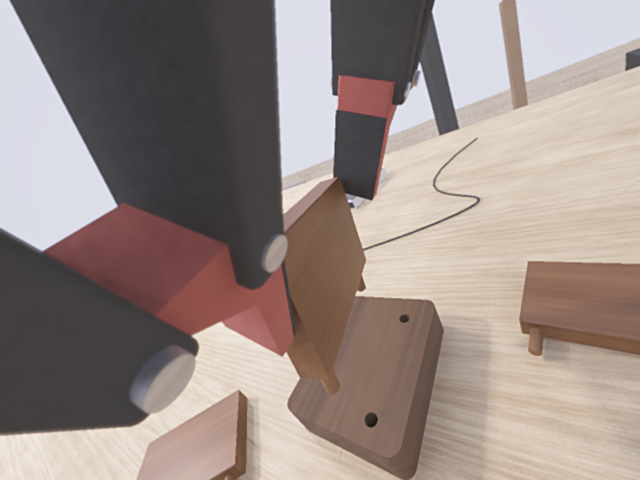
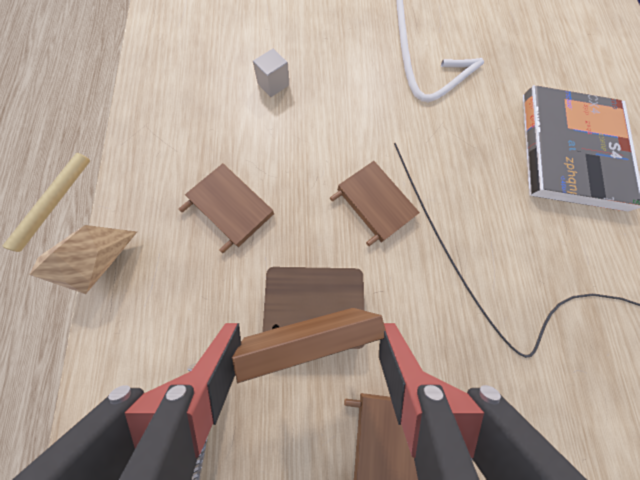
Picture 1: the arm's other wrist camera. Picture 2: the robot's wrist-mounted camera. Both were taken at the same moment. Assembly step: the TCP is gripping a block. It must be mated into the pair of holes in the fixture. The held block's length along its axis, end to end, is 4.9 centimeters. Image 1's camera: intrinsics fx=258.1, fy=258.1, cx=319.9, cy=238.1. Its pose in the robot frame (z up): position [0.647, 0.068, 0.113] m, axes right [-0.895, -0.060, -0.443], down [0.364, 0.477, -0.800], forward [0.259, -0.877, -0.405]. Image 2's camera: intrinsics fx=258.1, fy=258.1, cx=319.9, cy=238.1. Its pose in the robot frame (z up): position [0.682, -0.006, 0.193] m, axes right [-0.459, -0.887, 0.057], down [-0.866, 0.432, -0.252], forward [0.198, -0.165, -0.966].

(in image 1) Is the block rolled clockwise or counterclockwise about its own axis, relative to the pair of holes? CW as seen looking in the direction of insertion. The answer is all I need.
Counterclockwise
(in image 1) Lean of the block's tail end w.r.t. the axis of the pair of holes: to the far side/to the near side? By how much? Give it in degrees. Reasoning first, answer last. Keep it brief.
If it were straight, the block would be seen about 46° from end-on
It's seen about 49° from end-on
Its tail end leans 49 - 46 = 3° to the far side, so its leading end points to the near side
Answer: Far side, 3°
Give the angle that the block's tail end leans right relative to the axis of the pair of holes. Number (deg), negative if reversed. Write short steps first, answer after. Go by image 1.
Leading end at x=350, y=329
30 mm back along its center line: x=323, y=258
If it were straight, that would be at x=312, y=265
The difference has a component of 13.0 px right
At about 3.19 px/mm, that's 13.0 / 3.19 = 4.1 mm
Its tail end leans asin(4.1 / 30) = 8° that way, so its leading end points left
Answer: 8
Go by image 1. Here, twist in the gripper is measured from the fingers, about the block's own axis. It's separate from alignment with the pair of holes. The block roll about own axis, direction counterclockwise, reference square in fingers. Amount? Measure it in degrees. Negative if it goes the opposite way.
13
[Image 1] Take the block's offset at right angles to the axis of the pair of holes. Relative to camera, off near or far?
Near
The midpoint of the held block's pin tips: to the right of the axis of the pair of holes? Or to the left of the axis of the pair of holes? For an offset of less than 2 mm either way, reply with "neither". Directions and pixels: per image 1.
Left
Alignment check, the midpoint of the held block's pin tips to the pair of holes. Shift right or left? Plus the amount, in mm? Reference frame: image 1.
Right, 6.8 mm
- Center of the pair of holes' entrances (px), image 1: x=390, y=362
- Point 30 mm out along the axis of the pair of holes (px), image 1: x=362, y=312
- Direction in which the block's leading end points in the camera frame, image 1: [0.33, 0.87, 0.36]
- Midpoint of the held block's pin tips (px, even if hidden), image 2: x=300, y=327
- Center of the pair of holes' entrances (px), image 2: x=311, y=328
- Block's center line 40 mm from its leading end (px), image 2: x=311, y=342
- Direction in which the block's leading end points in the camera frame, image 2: [-0.18, 0.18, 0.97]
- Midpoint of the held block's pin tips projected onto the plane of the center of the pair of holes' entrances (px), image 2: x=301, y=323
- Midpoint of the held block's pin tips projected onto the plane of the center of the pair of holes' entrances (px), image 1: x=378, y=375
